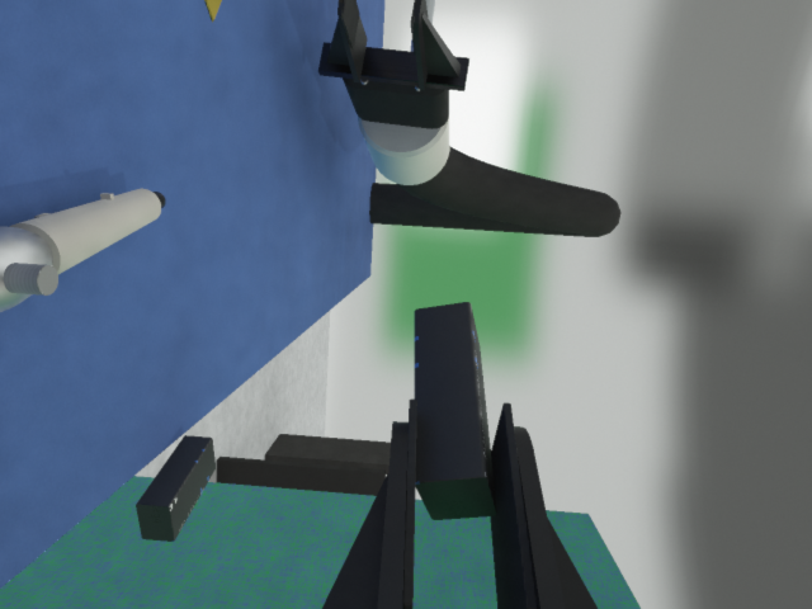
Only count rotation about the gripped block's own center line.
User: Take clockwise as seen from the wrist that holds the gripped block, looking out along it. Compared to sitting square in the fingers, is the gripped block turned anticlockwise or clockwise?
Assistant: anticlockwise
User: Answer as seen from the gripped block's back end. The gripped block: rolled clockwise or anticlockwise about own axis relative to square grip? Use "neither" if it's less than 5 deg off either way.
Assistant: anticlockwise
